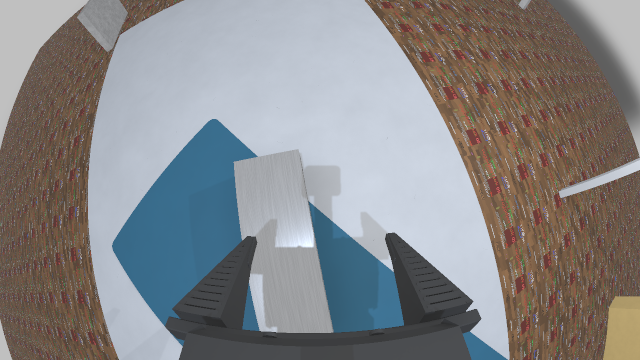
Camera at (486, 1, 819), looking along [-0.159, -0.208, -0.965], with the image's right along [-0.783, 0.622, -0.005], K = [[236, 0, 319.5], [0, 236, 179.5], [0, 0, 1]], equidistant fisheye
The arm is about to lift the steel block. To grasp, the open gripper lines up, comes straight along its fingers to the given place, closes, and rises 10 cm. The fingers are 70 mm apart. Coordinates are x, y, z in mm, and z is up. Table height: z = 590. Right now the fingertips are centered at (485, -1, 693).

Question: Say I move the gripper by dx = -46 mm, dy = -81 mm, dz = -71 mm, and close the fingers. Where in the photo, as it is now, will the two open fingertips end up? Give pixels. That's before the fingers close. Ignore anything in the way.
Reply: (267, 139) and (343, 137)

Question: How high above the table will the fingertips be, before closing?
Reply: 32 mm

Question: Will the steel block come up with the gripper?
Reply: No.
